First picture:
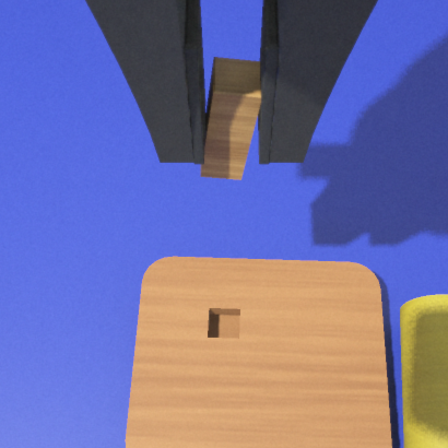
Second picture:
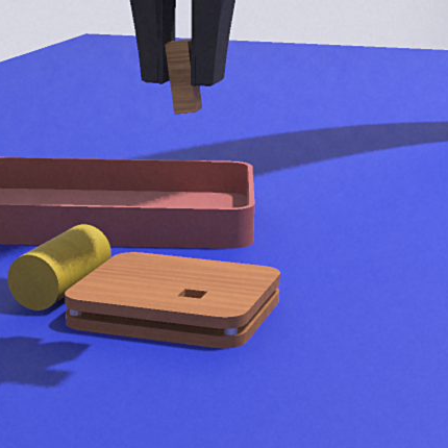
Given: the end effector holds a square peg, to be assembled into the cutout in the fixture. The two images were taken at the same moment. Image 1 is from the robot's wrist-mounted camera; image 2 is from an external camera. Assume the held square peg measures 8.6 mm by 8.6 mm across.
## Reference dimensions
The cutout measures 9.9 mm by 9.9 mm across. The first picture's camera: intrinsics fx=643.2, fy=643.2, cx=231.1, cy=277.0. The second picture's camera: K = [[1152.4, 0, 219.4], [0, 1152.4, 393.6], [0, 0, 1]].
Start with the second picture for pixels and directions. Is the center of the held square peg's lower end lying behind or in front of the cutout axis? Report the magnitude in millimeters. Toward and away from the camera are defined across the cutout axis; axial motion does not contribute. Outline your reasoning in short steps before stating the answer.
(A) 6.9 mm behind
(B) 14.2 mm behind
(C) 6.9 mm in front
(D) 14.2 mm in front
The second picture: leading end at (188, 111), cutout at (192, 293)
The first picture: leading end at (220, 162), cutout at (224, 323)
Let g be the gap along the axis, d the offset away from the second picture's camera, and s the offset to the right in the second picture
s ≈ -2.1 mm
In the second picture it looks 68.1 mm out along the axis: 0.95 g + 0.32 d = 68.1
In the first picture it looks 34.1 mm out along the axis: 0.37 g - 0.9 d - 0.23 s = 34.1
Solving: g = 74.0 mm, d = -6.9 mm
So: C

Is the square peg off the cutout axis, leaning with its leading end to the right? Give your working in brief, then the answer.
Leading end at (188, 111)
20 mm back along its center line: (181, 56)
If it were straight, that would be at (188, 56)
The difference has a component of 7.2 px to the left
At about 2.72 px/mm, that's 7.2 / 2.72 = 2.6 mm
Its top leans asin(2.6 / 20) = 7° that way, so its leading end points to the right
So: Yes

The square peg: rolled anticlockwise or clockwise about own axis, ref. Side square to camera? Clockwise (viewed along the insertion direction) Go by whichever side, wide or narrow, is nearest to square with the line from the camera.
Clockwise

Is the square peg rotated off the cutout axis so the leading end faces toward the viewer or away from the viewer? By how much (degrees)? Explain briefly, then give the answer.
If it were straight, the square peg would be seen about 80° from end-on
It's seen about 81° from end-on
Its top leans 81 - 80 = 1° away from the viewer, so its leading end points toward the viewer
So: Toward, 1°

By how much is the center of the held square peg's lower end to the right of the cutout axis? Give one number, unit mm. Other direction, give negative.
-2.1

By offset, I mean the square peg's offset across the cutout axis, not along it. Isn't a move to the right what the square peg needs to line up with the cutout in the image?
Yes

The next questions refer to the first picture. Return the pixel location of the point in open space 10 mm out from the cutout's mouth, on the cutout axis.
(223, 310)

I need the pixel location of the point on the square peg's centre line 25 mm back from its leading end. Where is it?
(237, 77)

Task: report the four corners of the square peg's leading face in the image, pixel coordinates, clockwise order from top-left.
(201, 144), (240, 147), (241, 180), (200, 177)

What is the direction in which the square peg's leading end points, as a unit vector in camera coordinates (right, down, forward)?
[-0.13, 0.45, 0.89]

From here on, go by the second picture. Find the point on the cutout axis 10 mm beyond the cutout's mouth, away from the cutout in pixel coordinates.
(192, 270)

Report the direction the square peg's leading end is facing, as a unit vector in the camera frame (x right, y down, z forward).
[0.12, 0.92, 0.38]

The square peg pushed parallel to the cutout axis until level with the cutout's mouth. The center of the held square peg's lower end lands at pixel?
(187, 299)

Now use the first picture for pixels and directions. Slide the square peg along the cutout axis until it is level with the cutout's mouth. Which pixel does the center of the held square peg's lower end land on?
(224, 301)

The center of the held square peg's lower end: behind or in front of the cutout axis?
Behind

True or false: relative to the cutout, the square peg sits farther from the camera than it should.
True
